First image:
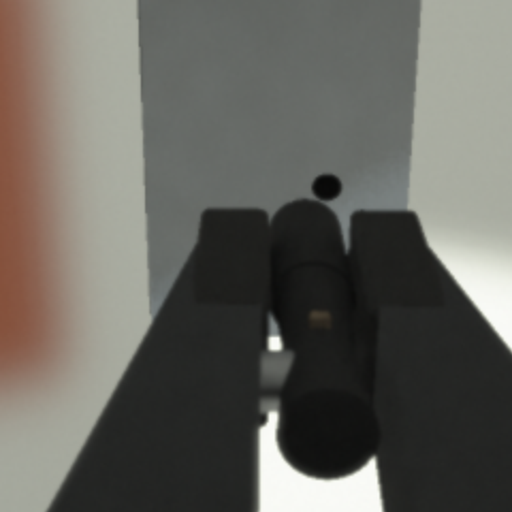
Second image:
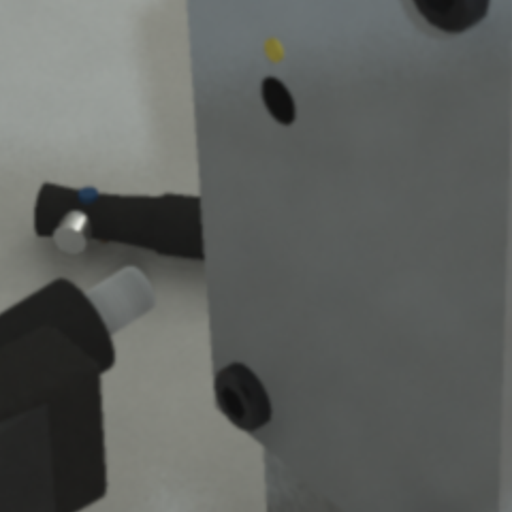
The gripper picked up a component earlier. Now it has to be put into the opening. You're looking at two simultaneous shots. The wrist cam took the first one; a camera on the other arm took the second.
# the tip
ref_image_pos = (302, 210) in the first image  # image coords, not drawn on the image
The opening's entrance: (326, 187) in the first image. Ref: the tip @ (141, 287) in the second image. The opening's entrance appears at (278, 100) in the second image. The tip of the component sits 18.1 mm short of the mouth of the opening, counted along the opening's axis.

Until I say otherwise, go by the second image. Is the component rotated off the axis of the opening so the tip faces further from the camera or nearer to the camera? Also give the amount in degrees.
nearer, 3 degrees
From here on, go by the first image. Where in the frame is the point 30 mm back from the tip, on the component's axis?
(322, 387)
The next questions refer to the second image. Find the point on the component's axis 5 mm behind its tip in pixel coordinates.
(89, 319)
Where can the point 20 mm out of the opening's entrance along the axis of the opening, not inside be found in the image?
(79, 201)
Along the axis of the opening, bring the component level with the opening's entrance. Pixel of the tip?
(317, 191)
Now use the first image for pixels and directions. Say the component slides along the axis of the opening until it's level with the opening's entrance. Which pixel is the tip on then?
(295, 143)
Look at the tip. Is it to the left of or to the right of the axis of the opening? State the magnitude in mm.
left, 3 mm
